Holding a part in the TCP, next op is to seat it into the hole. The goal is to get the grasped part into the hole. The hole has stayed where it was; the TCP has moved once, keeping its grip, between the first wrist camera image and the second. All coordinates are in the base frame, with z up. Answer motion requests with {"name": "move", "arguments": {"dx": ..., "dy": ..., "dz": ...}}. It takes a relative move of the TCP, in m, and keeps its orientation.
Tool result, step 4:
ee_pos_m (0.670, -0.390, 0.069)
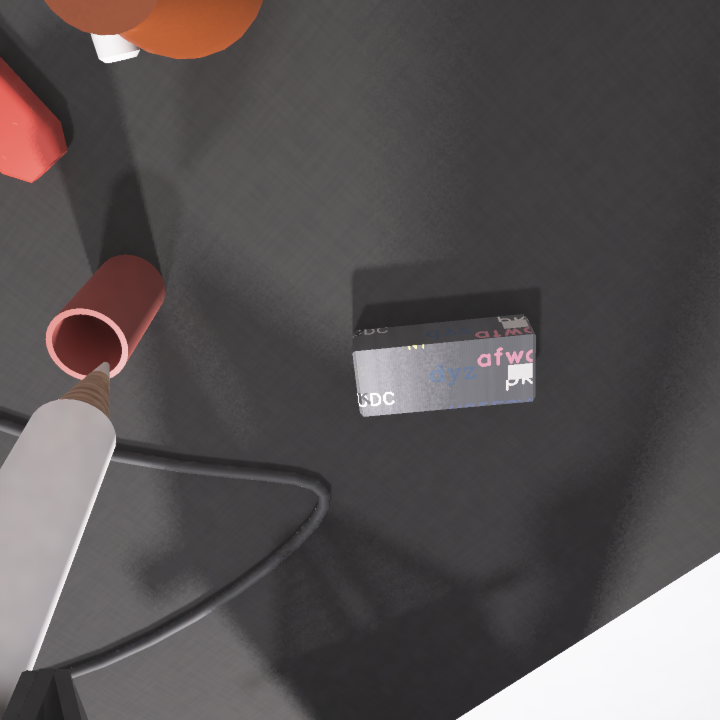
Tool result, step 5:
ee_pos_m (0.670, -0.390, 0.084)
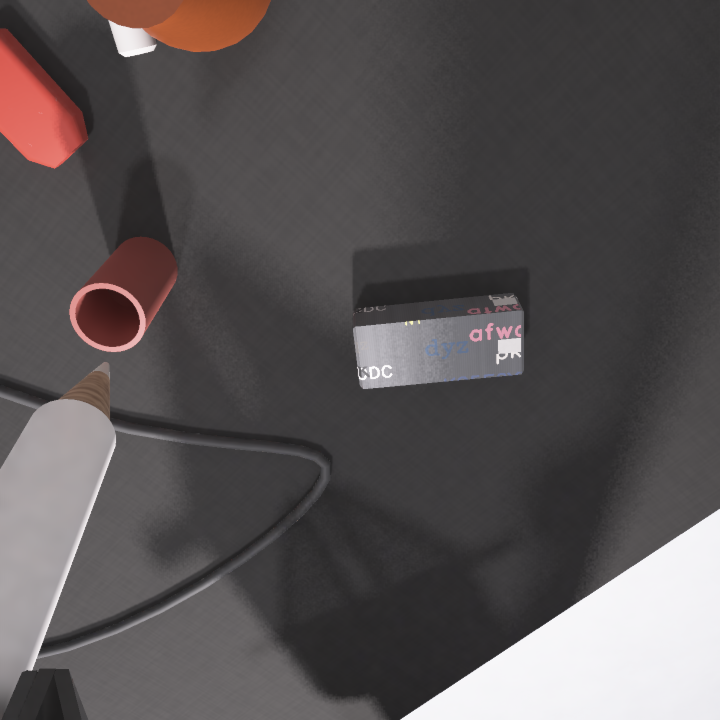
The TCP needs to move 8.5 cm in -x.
{"name": "move", "arguments": {"dx": -0.085, "dy": 0.000, "dz": 0.000}}
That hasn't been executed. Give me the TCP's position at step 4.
(0.670, -0.390, 0.069)
